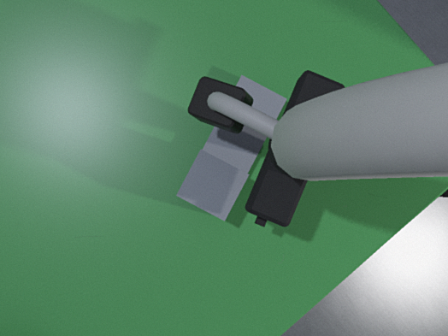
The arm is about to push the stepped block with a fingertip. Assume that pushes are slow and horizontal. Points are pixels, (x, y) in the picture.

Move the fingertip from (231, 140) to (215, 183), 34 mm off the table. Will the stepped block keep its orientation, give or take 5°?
Yes.
